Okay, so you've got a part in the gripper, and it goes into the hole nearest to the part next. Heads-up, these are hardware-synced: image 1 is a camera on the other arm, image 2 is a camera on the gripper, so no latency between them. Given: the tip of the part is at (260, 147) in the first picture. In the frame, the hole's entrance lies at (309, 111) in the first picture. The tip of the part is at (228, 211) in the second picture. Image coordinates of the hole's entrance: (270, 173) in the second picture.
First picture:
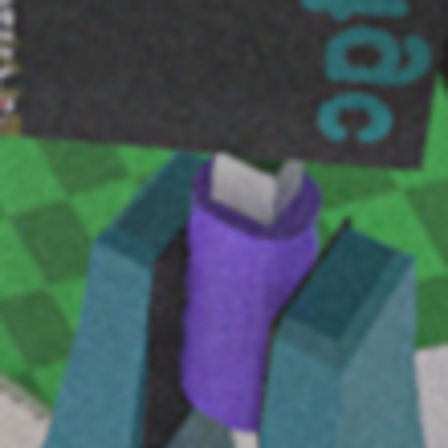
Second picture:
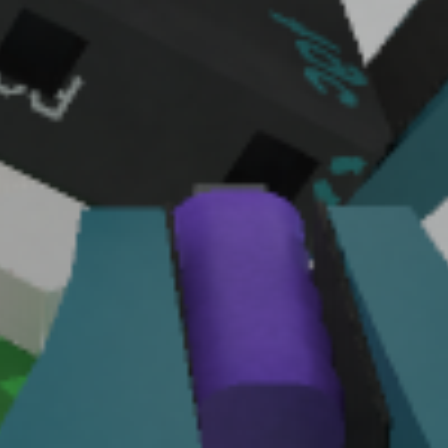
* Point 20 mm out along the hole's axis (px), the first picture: (287, 295)
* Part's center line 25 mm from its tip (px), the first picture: (241, 363)
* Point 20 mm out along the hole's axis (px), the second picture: (299, 311)
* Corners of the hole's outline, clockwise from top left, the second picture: (258, 128), (321, 161), (281, 217), (219, 185)
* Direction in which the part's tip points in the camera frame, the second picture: [0.02, -0.38, 0.92]
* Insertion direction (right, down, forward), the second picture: [0.03, -0.38, 0.92]
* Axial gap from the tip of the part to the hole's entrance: 5.9 mm
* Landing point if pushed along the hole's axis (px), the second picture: (222, 174)
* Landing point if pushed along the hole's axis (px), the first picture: (266, 90)
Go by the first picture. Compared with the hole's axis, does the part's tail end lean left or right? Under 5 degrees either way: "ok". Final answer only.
ok
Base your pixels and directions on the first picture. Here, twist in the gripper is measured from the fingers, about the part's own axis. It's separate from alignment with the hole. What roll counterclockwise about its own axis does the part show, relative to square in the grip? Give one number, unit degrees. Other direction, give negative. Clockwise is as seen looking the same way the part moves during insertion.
0
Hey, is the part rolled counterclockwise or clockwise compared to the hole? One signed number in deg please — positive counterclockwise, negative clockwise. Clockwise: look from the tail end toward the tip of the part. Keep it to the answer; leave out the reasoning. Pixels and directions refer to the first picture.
+30
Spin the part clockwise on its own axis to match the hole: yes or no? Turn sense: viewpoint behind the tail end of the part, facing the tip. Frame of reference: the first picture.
Yes
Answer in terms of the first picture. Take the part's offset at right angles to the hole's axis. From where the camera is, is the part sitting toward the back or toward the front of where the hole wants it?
back
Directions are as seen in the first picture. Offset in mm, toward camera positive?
-1.5 mm
